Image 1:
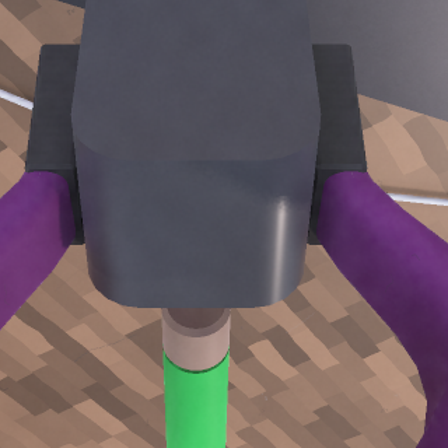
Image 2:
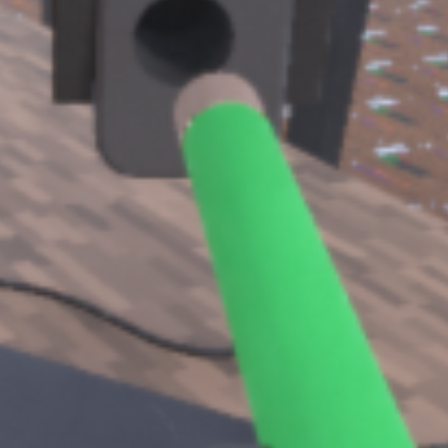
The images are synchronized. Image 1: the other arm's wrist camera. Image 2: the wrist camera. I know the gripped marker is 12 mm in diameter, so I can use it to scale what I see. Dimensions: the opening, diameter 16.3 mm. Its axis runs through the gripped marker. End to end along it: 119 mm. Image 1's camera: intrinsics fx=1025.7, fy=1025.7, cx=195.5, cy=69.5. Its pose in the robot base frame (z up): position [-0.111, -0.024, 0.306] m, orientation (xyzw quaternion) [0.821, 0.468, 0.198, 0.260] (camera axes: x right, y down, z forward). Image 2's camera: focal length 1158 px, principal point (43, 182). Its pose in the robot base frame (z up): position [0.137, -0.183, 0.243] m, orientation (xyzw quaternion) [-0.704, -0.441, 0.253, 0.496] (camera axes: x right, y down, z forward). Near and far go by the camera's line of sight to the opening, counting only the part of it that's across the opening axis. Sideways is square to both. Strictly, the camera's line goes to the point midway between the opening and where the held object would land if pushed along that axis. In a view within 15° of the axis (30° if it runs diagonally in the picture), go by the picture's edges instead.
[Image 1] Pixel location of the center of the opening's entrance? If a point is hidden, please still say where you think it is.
(184, 209)
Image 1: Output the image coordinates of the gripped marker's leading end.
(196, 304)
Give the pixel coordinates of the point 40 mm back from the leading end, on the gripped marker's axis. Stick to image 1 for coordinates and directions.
(196, 426)
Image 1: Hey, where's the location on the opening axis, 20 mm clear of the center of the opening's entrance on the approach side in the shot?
(185, 289)
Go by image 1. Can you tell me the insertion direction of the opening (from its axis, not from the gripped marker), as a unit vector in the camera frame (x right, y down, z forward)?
[0.00, -0.75, -0.66]
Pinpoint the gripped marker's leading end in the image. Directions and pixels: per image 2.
(215, 110)
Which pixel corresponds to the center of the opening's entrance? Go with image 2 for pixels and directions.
(183, 39)
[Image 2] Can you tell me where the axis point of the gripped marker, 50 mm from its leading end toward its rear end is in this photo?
(281, 295)
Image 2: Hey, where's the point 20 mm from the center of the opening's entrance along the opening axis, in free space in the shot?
(198, 84)
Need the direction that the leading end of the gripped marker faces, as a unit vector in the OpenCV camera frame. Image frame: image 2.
[0.00, -0.44, 0.90]
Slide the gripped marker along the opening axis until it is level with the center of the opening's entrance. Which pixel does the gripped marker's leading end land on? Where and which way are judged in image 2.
(194, 48)
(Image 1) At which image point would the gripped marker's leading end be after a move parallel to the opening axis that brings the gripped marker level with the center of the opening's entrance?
(196, 202)
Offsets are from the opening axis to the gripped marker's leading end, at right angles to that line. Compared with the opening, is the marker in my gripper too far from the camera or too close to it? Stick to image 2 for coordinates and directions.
It's too far from the camera.
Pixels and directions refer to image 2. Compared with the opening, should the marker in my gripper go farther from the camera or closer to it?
It should go closer to the camera.
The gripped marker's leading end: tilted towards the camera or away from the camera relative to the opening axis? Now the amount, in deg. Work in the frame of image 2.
0.0°
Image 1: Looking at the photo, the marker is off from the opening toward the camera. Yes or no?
No
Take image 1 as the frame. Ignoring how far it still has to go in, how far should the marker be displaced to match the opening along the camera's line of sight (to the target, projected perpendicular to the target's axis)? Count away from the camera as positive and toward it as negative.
-1 mm
